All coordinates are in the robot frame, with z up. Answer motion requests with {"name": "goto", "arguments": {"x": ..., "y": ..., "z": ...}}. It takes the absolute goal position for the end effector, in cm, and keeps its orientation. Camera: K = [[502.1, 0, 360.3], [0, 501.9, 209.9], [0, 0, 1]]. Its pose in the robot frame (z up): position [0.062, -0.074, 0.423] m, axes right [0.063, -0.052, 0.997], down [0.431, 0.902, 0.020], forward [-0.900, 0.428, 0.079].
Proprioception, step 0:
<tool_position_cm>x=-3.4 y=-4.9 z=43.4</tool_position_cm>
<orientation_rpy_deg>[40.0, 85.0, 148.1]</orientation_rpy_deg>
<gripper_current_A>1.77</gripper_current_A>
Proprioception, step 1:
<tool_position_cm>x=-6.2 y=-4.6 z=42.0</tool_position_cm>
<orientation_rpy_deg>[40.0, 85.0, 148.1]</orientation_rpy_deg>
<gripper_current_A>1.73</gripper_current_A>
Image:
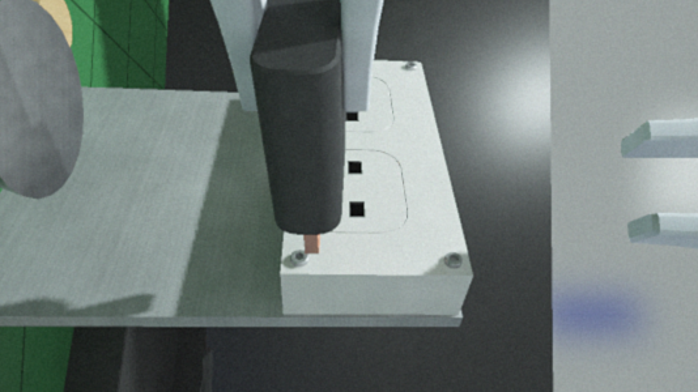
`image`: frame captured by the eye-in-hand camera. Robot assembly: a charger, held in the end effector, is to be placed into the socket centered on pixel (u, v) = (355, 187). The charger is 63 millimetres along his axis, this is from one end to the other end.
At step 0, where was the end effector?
x=-3.4 y=-4.9 z=43.4

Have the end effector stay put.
{"name": "goto", "arguments": {"x": -6.2, "y": -4.6, "z": 42.0}}

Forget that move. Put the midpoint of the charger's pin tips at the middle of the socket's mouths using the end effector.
{"name": "goto", "arguments": {"x": -9.2, "y": -4.4, "z": 43.4}}
